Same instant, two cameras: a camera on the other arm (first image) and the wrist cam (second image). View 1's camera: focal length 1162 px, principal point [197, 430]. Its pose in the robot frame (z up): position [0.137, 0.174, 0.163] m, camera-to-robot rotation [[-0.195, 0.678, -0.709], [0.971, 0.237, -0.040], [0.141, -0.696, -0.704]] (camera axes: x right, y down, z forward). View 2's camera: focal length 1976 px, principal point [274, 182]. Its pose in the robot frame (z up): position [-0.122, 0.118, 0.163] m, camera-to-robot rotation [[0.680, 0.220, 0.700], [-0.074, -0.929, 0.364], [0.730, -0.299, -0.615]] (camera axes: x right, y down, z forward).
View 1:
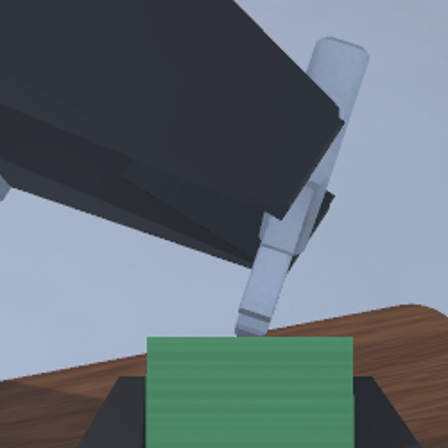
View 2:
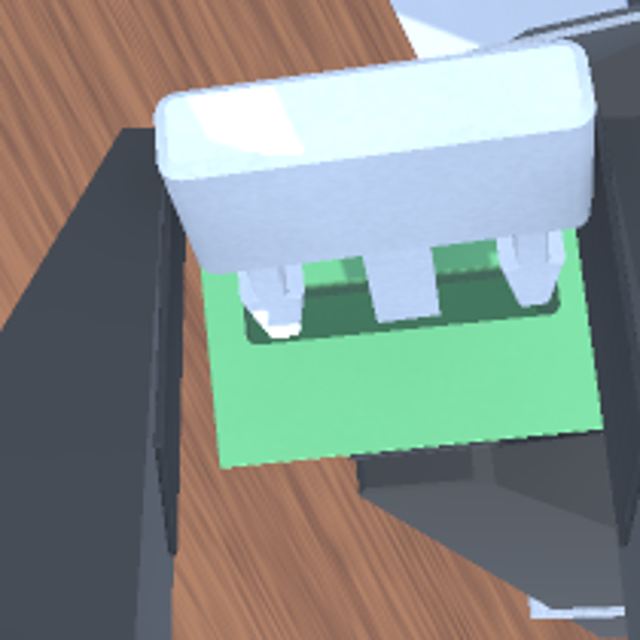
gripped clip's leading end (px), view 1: [248, 336]
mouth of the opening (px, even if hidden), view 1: [248, 359]
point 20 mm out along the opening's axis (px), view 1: [247, 217]
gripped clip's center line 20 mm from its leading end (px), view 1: [292, 205]
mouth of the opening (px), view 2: [401, 302]
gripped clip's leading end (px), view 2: [406, 298]
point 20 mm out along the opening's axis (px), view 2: [412, 285]
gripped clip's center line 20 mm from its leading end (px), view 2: [389, 206]
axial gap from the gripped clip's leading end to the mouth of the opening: 0.3 cm
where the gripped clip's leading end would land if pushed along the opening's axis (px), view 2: [404, 300]
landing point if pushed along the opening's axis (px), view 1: [249, 358]

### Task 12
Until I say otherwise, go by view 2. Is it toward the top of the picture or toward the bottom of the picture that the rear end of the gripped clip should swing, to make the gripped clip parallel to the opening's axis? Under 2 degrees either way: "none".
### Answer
down

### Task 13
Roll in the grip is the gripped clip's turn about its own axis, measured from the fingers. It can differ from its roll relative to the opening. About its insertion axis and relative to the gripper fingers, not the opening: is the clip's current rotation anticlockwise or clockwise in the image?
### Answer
anticlockwise

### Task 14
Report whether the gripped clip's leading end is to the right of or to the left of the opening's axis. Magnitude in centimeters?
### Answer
0.0 cm

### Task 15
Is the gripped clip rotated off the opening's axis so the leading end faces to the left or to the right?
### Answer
right

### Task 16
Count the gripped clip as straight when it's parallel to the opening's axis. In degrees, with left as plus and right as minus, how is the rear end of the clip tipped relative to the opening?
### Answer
+6°

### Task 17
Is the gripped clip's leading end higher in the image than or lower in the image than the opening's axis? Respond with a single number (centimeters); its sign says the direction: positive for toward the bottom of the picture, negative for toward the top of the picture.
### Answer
0.0

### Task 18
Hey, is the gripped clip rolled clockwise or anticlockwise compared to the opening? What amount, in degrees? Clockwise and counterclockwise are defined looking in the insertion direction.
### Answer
0 degrees

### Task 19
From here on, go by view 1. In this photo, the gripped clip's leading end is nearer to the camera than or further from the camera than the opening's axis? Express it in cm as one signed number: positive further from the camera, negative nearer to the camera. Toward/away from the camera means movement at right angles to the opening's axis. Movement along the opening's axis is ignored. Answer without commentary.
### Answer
0.0

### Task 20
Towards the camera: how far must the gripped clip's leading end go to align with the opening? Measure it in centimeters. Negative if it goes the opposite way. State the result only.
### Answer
0.0
